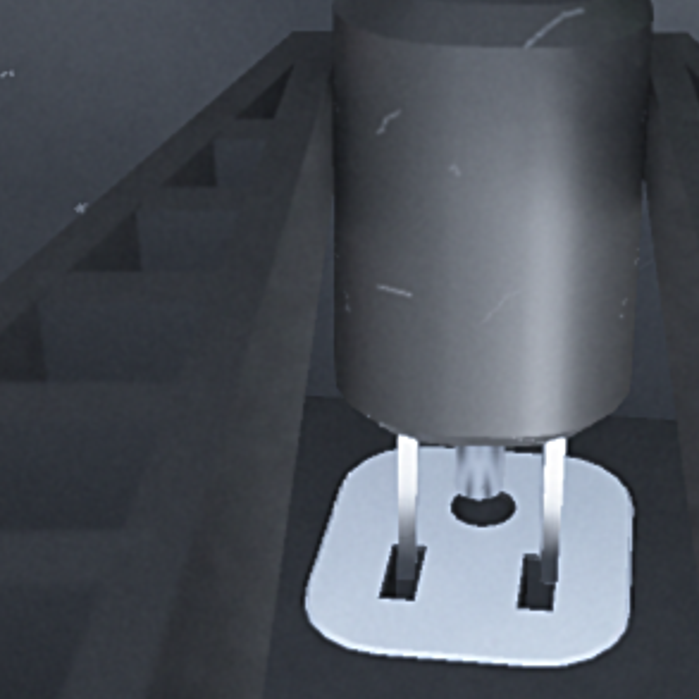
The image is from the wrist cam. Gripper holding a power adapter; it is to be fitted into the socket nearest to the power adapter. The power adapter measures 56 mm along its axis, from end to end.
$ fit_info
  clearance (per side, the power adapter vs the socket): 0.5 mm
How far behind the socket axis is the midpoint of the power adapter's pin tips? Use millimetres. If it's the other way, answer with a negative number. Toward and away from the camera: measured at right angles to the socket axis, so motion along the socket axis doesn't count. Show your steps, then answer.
Tip at (478, 526), socket at (476, 542)
Gap along the axis ≈ 4.5 mm
Pushed straight in, it lands at (477, 567)
Its miss has a component of 24.2 px toward the viewer
Scale that way ≈ 6.57 px/mm
Offset = 24.2 / 6.57 = 3.7 mm
Answer: -3.7
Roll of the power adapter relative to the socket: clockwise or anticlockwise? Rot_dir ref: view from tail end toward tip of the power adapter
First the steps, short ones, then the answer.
Across its tip, its midline runs from (402, 525) to (554, 527)
Matched to the socket, that would run from (403, 520) to (553, 532)
So it's rolled about 6° anticlockwise
Answer: Anticlockwise
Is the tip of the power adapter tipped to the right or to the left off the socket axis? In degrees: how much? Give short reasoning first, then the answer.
Tip at (478, 526)
50 mm back along its center line: (492, 21)
If it were straight, that would be at (485, 18)
The difference has a component of 6.9 px to the right
At about 11.86 px/mm, that's 6.9 / 11.86 = 0.6 mm
Its tail end leans asin(0.6 / 50) = 1° that way, so its tip points to the left
Answer: Left, 1°
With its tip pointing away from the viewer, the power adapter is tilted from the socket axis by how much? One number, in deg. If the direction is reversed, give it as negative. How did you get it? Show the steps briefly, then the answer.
If it were straight, the power adapter would be seen about 55° from end-on
It's seen about 54° from end-on
Its tail end leans 55 - 54 = 1° toward the viewer, so its tip points away from the viewer
Answer: 1
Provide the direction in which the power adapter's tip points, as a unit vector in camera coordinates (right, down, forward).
[-0.03, 0.95, 0.30]
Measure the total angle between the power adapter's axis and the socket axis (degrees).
1°
